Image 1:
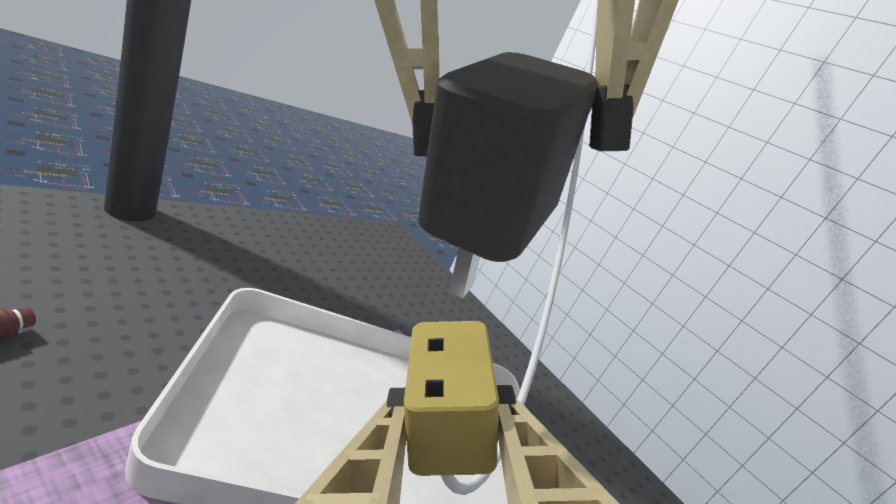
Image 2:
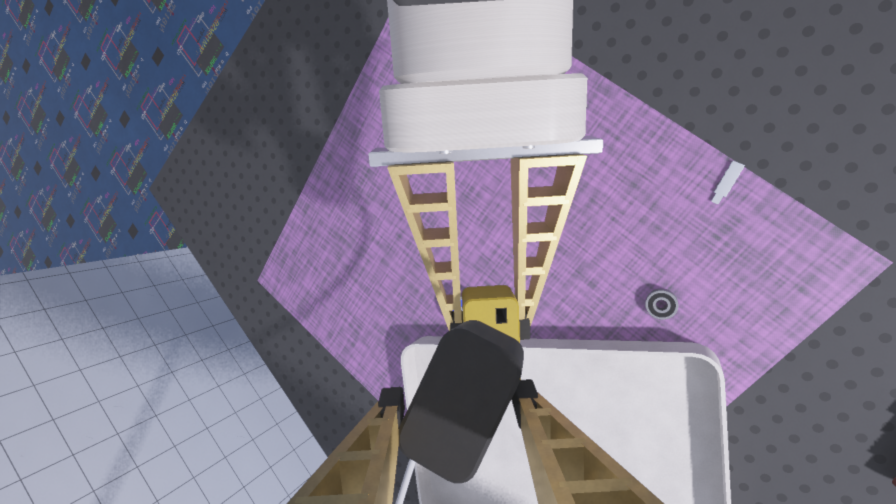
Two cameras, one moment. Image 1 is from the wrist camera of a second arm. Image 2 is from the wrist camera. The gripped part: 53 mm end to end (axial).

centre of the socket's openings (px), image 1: (435, 364)
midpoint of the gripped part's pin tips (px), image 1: (478, 269)
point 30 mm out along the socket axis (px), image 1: (431, 273)
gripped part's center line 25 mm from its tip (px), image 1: (498, 191)
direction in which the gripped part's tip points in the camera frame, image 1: [-0.16, 0.80, 0.58]
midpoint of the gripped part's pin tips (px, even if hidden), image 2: (479, 371)
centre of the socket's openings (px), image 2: (502, 338)
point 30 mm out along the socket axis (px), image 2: (511, 365)
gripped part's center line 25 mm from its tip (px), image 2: (470, 385)
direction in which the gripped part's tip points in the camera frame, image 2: [0.18, 0.06, 0.98]
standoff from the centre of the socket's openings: 30 mm
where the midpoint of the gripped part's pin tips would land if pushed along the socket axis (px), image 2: (474, 342)
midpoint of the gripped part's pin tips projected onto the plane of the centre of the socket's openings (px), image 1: (478, 360)
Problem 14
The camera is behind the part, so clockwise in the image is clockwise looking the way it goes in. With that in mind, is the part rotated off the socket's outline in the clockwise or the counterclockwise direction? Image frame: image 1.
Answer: It's rotated off in the clockwise direction.
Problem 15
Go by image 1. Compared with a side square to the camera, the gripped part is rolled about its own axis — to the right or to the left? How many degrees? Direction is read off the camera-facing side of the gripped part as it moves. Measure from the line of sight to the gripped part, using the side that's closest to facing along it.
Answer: 16 degrees left
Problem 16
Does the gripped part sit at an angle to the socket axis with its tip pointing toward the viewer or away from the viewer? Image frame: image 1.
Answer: away
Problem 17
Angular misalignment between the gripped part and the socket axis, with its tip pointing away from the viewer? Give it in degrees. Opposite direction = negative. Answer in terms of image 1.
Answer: 15
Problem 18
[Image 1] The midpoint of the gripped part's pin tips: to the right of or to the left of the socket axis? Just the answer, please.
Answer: right
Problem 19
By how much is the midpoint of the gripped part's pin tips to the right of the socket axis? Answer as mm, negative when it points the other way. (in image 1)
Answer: 13
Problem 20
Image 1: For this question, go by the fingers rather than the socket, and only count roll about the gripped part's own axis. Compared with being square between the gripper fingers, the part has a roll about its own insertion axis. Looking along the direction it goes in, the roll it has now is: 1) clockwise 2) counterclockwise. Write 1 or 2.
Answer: 1
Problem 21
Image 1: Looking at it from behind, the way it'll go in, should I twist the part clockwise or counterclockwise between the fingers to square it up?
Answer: counterclockwise
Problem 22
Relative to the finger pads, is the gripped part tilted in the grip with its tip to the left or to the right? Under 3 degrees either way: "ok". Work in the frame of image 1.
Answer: left
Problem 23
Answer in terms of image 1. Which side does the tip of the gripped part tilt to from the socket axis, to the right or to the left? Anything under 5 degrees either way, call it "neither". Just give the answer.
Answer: left
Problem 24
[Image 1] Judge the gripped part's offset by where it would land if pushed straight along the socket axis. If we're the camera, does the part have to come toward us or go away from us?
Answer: toward us
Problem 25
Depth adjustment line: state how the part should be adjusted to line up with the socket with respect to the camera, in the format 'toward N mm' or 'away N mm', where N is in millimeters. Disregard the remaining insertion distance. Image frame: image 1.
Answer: toward 2 mm
